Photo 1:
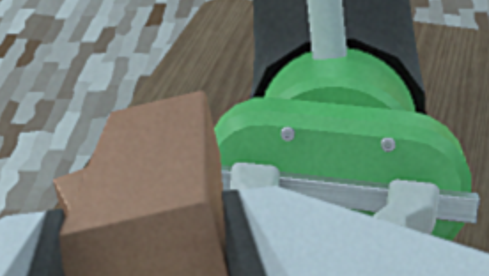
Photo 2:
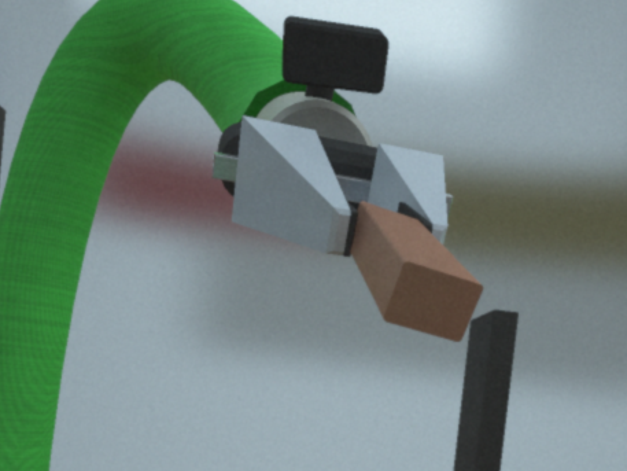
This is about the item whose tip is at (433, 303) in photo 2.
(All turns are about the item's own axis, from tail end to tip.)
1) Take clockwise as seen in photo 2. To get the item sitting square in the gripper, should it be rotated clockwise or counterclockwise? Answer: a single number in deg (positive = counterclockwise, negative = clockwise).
8

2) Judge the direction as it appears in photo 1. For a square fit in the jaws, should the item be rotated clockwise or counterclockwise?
Clockwise
